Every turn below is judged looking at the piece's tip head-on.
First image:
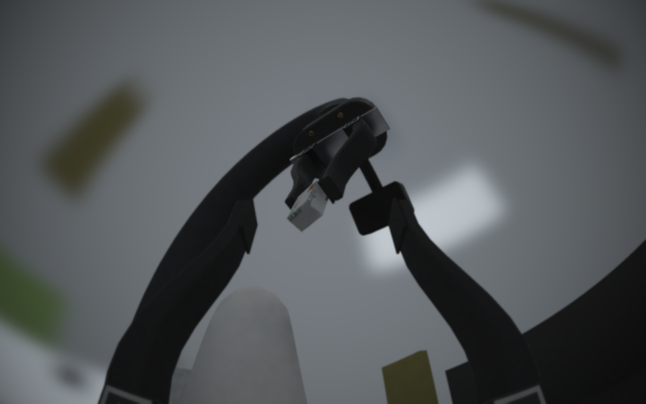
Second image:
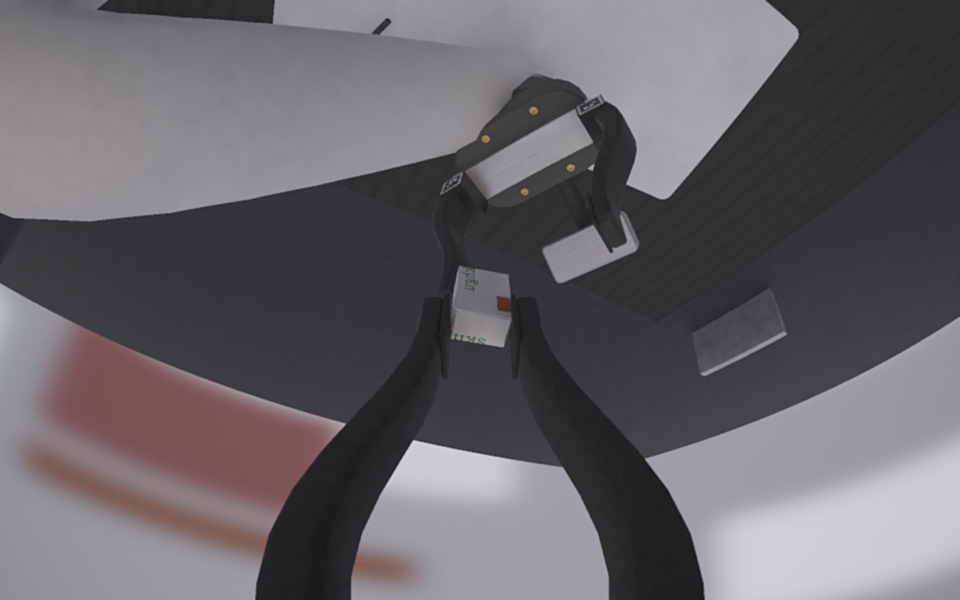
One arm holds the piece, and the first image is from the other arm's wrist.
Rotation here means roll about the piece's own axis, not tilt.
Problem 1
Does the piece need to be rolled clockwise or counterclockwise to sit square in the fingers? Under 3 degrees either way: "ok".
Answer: Clockwise
